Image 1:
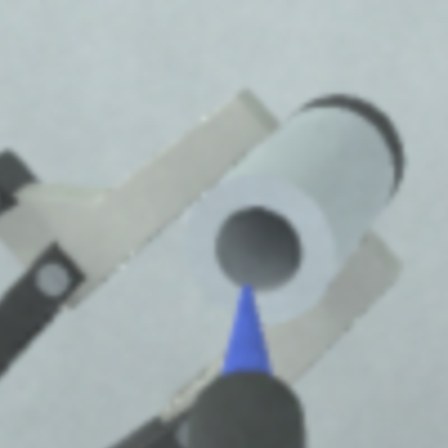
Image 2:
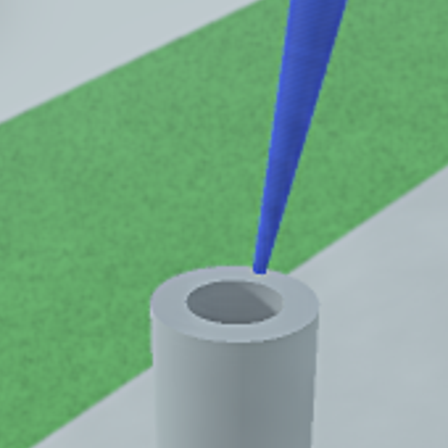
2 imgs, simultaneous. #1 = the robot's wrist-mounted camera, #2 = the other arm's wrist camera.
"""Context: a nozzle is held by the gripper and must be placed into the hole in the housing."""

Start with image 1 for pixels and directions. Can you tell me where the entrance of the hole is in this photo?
[258, 250]
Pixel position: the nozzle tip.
[247, 290]
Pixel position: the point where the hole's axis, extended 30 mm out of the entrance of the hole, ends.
[192, 323]
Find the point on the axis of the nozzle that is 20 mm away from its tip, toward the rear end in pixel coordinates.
[247, 347]
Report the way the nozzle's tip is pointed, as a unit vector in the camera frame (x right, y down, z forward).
[-0.04, -0.35, 0.94]
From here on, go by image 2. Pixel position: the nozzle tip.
[258, 272]
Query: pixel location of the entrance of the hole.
[235, 301]
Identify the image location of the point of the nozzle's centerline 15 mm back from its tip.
[288, 138]
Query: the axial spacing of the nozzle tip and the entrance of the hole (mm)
5
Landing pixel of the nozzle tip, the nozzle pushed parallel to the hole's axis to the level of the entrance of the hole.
[258, 313]
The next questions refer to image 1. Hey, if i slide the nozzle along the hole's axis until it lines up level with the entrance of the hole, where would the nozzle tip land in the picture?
[257, 279]
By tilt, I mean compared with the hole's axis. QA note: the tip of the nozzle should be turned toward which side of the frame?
Right
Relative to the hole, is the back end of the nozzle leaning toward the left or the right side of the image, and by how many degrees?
Toward the right side, 14 degrees
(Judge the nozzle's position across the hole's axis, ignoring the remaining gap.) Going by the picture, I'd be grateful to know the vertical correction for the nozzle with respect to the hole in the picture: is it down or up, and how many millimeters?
Up, 4 mm
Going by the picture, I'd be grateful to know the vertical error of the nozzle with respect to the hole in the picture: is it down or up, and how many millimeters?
Down, 4 mm
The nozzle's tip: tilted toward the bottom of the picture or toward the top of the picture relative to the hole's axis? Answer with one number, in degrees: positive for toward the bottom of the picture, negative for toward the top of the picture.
-1
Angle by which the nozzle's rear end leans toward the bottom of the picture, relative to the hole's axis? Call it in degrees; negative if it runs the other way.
+1
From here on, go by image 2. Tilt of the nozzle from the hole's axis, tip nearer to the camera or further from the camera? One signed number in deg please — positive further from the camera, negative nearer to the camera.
-10
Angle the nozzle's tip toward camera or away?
away
